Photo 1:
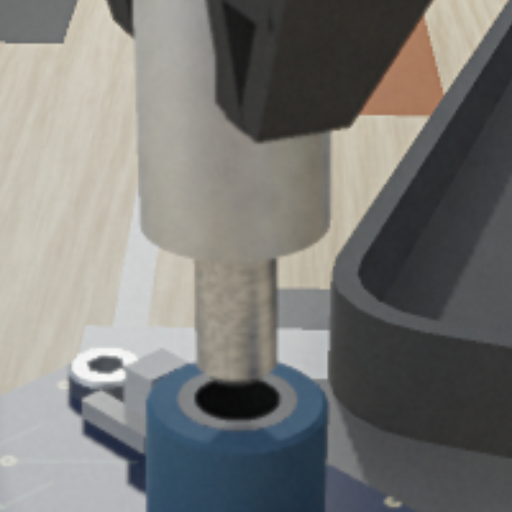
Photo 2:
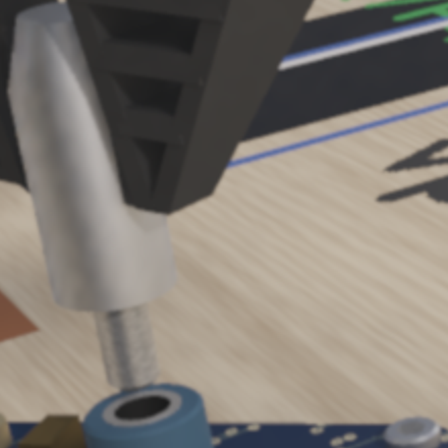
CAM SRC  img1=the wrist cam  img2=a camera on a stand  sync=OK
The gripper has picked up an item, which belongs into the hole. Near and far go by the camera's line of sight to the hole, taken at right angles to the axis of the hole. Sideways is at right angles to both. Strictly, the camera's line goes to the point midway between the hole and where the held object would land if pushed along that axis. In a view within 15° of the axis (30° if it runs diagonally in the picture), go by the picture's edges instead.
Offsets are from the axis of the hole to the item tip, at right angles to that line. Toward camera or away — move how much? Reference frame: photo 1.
1 mm away from the camera.
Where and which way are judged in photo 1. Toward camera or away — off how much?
1 mm toward the camera.
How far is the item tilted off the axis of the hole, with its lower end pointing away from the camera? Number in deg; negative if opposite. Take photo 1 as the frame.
-1
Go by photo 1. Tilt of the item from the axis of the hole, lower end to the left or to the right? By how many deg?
1° right
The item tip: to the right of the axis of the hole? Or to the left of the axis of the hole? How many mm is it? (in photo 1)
0 mm
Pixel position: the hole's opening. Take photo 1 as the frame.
x=237, y=398
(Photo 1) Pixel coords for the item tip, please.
x=237, y=371
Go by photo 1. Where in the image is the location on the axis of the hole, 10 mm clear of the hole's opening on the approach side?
x=239, y=266
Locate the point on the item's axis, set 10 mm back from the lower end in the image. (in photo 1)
x=235, y=235
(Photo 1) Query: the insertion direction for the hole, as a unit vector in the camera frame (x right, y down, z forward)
[-0.02, 0.94, 0.34]
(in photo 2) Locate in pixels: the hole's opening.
x=142, y=408
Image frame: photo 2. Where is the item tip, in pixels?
x=135, y=383
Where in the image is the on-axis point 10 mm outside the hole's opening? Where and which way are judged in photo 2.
x=122, y=321
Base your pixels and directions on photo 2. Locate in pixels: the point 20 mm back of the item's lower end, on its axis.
x=99, y=204
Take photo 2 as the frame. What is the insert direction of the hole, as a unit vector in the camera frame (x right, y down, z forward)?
[0.08, 0.90, 0.42]
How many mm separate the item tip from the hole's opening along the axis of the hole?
3 mm
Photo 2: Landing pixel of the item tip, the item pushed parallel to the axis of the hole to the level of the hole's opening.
x=140, y=405
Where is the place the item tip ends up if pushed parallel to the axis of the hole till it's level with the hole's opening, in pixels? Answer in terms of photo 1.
x=236, y=405
